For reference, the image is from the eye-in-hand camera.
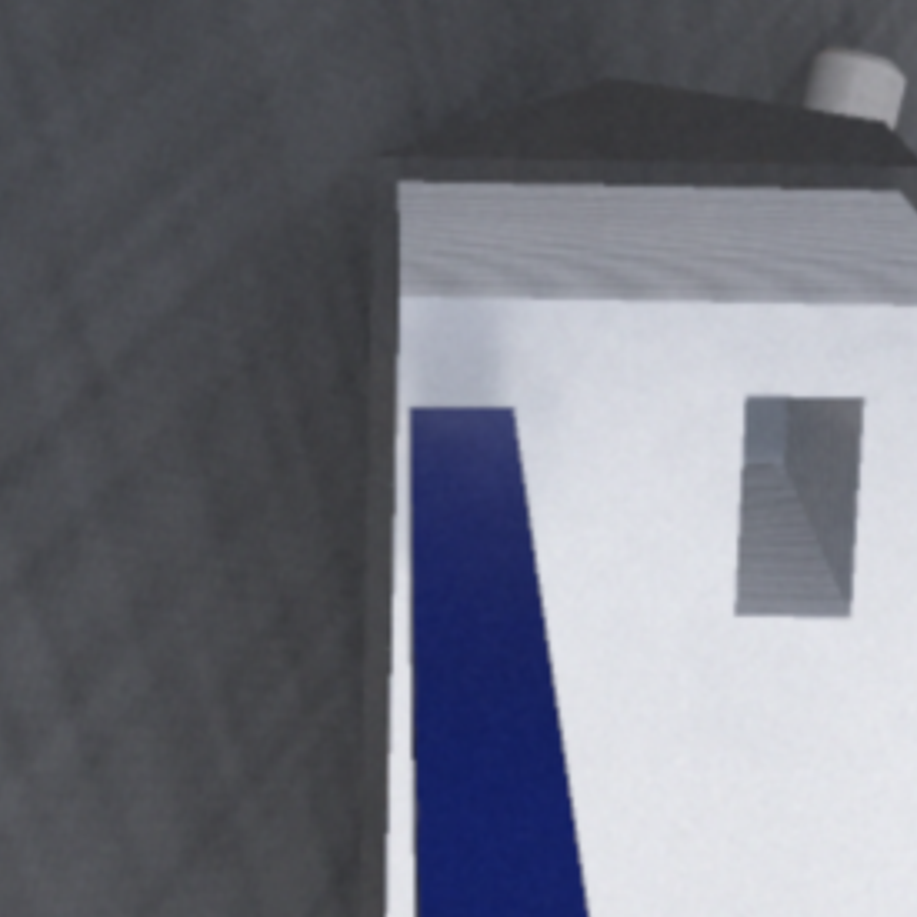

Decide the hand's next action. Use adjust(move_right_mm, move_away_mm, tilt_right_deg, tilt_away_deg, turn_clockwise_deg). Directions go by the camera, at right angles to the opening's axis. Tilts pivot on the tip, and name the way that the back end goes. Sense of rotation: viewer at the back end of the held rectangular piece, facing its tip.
adjust(22.7, 7.8, 0, 0, 1)
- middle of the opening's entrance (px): (798, 508)
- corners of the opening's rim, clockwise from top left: (744, 395), (865, 397), (851, 618), (733, 616)
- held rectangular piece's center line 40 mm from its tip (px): (483, 814)
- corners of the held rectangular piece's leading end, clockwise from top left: (424, 416), (498, 416), (496, 597), (423, 597)
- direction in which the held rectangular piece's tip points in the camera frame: [0.00, -0.19, 0.98]
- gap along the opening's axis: 0.0042 m
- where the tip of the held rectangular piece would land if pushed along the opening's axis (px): (458, 484)
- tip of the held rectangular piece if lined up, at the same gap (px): (809, 532)
